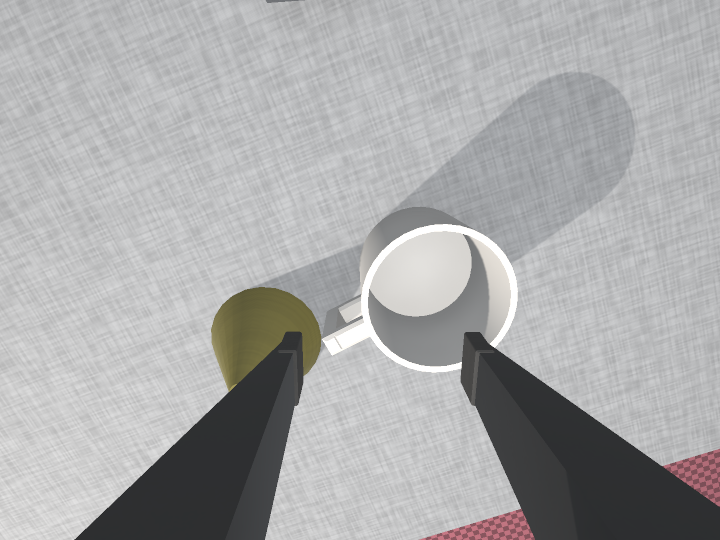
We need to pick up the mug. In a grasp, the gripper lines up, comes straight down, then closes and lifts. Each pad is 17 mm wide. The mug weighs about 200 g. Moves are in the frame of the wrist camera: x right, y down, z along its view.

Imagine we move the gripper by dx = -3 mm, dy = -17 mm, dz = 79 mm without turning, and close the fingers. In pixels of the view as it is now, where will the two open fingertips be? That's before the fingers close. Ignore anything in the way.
(319, 294) and (420, 294)

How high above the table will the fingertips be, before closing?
68 mm

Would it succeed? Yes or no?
Yes
